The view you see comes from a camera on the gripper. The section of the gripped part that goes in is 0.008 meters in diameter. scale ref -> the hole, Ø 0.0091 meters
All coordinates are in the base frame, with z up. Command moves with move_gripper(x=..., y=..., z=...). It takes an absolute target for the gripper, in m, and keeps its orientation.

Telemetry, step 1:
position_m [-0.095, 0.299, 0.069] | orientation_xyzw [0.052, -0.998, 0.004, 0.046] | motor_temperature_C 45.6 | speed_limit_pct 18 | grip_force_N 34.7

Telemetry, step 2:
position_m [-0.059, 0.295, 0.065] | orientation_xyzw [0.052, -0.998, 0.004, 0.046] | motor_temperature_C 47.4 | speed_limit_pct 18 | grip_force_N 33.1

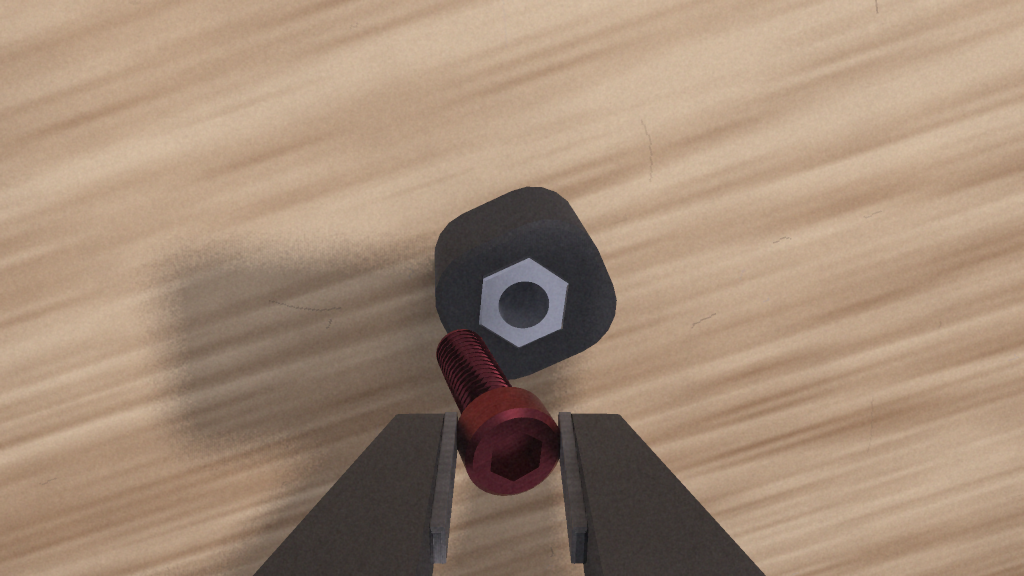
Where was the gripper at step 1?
[-0.095, 0.299, 0.069]

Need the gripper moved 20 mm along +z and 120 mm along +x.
move_gripper(x=0.061, y=0.295, z=0.085)
